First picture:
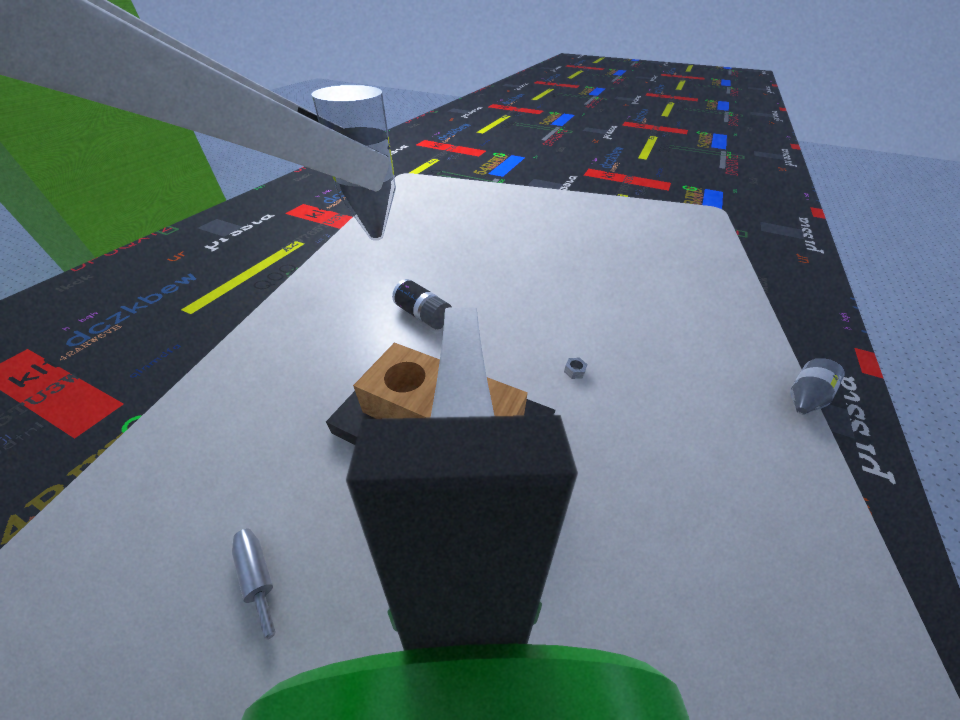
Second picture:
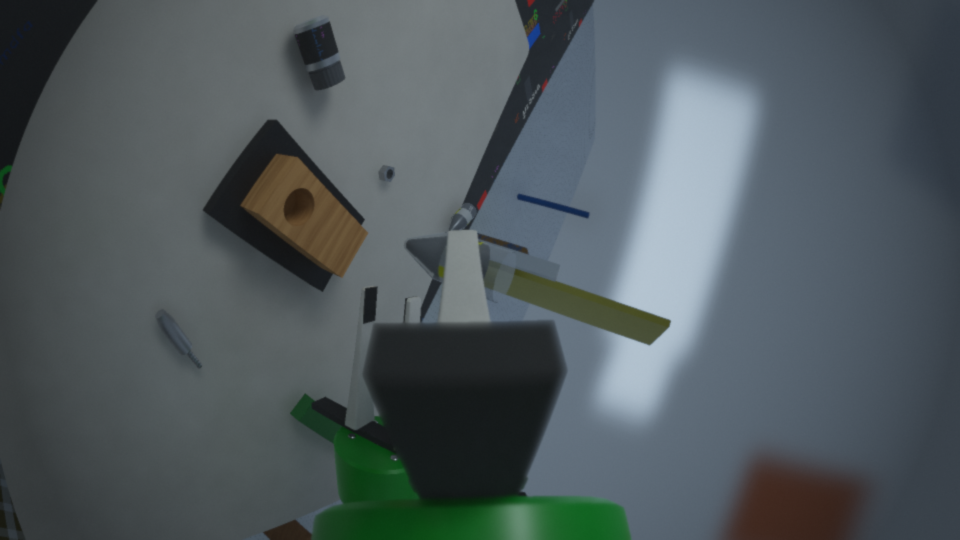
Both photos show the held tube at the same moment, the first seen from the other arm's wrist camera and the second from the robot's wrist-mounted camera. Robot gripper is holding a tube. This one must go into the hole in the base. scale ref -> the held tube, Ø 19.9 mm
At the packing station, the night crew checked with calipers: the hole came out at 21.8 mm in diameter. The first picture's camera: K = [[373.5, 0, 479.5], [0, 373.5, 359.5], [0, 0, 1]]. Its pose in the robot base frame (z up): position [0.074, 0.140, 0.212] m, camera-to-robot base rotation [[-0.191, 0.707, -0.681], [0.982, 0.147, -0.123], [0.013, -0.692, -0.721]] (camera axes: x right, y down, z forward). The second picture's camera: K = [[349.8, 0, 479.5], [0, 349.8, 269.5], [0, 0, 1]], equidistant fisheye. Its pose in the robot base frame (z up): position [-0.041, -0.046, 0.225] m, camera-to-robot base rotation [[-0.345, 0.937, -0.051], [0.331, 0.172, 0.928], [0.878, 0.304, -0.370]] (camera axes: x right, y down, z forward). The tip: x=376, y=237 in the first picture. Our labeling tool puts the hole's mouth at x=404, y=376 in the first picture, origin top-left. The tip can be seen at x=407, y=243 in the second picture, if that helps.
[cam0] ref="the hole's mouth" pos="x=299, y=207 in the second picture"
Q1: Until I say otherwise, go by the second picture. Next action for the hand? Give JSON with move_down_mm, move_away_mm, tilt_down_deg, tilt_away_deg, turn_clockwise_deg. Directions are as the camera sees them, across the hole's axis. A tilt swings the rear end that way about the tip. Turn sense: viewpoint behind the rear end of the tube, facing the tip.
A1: {"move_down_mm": 0.3, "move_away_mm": 0.4, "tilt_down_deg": 0, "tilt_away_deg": 0, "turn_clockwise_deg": 0}
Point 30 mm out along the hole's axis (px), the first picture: x=396, y=334
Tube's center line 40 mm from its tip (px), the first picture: x=351, y=114
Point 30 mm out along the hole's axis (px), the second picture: x=332, y=218
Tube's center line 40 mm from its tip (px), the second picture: x=491, y=273
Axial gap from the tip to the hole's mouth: 7.96 cm
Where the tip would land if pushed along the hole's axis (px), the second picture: x=299, y=206
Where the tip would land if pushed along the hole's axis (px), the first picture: x=404, y=376
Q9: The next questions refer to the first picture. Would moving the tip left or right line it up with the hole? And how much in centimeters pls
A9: Right, 0.02 cm
